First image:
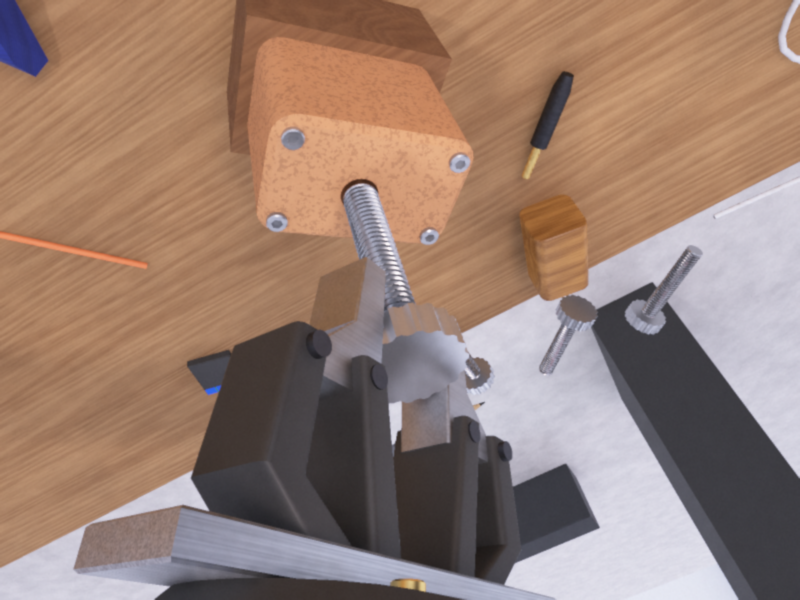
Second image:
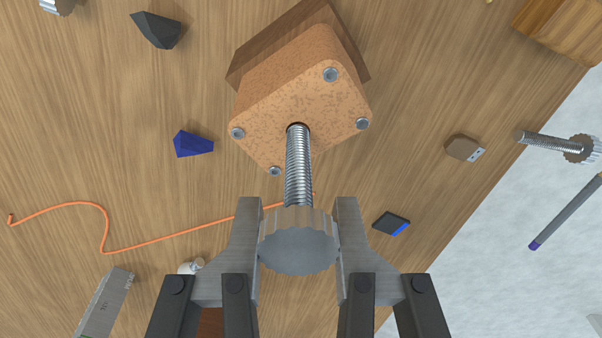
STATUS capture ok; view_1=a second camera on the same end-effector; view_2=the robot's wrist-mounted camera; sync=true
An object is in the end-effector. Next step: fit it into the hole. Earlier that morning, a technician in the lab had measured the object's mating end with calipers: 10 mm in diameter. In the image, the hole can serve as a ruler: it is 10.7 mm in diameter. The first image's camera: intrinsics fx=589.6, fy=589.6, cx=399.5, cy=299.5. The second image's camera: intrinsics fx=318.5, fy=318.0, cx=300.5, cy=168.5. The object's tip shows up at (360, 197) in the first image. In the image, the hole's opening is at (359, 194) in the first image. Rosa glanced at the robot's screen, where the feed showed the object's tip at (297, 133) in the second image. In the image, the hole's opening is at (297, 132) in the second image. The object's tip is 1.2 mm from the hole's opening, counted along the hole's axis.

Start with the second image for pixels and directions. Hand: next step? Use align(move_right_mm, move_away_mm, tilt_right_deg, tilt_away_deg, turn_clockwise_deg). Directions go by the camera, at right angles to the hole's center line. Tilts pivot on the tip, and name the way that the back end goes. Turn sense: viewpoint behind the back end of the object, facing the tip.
align(0.0, 0.0, 0, 0, 0)
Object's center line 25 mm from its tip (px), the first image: (378, 256)
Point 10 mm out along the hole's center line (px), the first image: (366, 216)
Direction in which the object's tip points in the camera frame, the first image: [-0.23, -0.70, 0.67]
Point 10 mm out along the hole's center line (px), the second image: (298, 145)
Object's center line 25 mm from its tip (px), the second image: (298, 171)
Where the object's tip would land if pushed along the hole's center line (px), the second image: (297, 132)
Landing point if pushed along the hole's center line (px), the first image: (359, 194)
